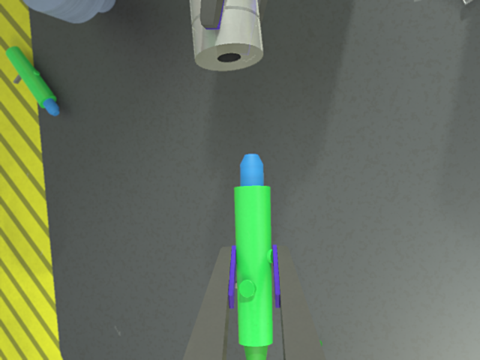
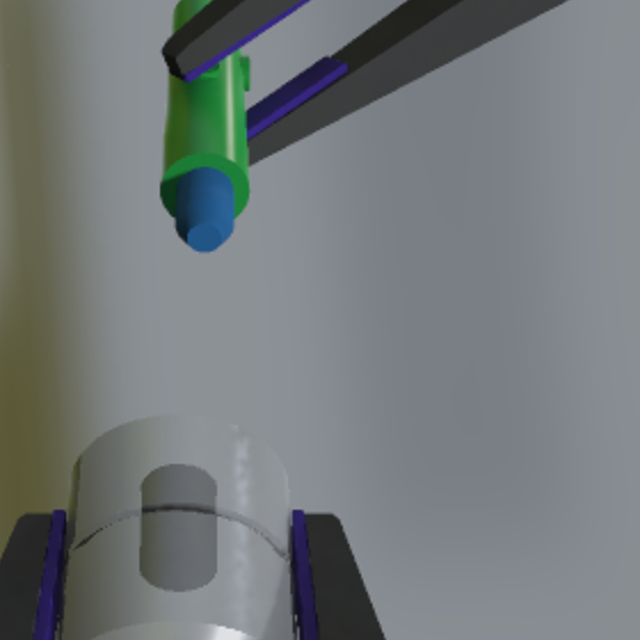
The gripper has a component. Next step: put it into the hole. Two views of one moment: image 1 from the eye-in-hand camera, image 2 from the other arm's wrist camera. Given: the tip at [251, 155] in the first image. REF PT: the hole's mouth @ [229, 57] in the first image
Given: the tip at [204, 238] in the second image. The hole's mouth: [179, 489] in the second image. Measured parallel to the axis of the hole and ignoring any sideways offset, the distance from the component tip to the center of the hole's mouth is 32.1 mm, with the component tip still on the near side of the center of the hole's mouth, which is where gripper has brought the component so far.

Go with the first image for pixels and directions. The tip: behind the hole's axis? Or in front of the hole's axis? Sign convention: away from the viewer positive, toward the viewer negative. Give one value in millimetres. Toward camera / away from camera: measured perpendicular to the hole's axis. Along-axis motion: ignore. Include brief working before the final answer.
The first image: tip at [251, 155], hole at [229, 57]
The second image: tip at [204, 238], hole at [179, 489]
Let g be the gap along the axis, d the offset away from the first image's camera, and s the offset to the right in the first image
s ≈ 3.8 mm
In the first image it looks 28.1 mm out along the axis: 0.93 g + 0.38 d - 0.01 s = 28.1
In the second image it looks 2.5 mm across the axis (right is positive): -0.92 d - 0.39 s = 2.5
Solving: g = 32.0 mm, d = -4.3 mm
Answer: -4.3
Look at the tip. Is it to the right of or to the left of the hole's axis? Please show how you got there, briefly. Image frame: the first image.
Tip at [251, 155], hole at [229, 57]
Gap along the axis ≈ 32.1 mm
Pushed straight in, it lands at [240, 51]
Its miss has a component of 12.3 px to the right
Scale that way ≈ 3.26 px/mm
Offset = 12.3 / 3.26 = 3.8 mm
Answer: right
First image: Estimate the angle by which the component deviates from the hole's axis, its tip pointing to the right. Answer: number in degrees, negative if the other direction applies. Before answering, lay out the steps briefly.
Tip at [251, 155]
50 mm back along its center line: [255, 330]
If it were straight, that would be at [269, 330]
The difference has a component of 13.6 px to the left
At about 3.57 px/mm, that's 13.6 / 3.57 = 3.8 mm
Its back end leans asin(3.8 / 50) = 4° that way, so its tip points to the right
Answer: 4
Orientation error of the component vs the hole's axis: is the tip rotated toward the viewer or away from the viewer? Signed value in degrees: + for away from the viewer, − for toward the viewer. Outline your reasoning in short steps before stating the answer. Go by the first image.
Tip at [251, 155]
50 mm back along its center line: [255, 330]
If it were straight, that would be at [269, 330]
The difference has a component of 0.7 px away from the viewer
At about 0.66 px/mm, that's 0.7 / 0.66 = 1.1 mm
Its back end leans asin(1.1 / 50) = 1° that way, so its tip points toward the viewer
Answer: -1
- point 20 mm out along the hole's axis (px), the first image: [235, 120]
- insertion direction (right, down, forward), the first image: [-0.10, -0.99, 0.13]
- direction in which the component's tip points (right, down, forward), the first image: [-0.02, -0.99, 0.11]
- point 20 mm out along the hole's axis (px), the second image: [180, 347]
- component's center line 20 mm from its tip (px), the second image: [205, 144]
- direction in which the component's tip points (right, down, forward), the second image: [-0.03, 0.62, -0.78]
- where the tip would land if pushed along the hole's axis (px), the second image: [205, 454]
